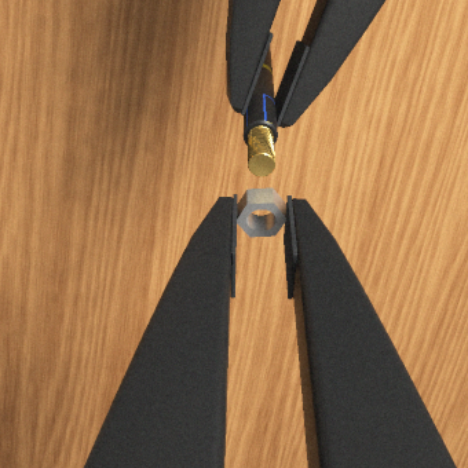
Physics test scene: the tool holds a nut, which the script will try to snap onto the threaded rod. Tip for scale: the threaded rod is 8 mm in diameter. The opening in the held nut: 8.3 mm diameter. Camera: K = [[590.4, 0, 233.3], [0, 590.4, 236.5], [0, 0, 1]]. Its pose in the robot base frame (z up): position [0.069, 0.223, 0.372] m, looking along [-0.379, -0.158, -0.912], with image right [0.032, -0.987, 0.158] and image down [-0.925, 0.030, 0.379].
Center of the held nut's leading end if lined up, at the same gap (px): (261,167)
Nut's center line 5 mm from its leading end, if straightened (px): (261,214)

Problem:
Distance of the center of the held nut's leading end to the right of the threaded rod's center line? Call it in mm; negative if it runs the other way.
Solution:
-1

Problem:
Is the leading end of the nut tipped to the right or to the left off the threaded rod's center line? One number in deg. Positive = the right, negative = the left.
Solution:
0
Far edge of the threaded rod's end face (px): (262,177)

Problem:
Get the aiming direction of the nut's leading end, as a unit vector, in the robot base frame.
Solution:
[0.37, -0.15, -0.92]
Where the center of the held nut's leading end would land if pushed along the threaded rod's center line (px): (261,203)
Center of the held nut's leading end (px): (261,204)

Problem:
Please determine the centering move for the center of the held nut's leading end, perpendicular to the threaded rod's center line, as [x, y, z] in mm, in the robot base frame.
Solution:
[12.3, 1.1, 3.4]
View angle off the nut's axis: 41°

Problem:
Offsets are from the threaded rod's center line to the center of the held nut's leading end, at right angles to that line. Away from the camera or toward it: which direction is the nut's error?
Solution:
Away from the camera.

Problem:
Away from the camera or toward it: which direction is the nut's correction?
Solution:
Toward the camera.

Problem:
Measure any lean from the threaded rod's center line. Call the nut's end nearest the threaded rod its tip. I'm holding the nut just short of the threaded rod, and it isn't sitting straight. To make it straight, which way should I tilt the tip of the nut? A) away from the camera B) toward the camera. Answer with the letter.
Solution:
A

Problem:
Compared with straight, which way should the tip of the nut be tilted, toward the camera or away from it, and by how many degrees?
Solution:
Away from the camera, 6°

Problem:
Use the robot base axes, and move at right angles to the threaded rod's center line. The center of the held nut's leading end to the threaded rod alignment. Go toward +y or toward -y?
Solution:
+y
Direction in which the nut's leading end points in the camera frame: [0.02, -0.69, 0.72]
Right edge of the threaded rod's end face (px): (275,165)
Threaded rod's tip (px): (261,165)
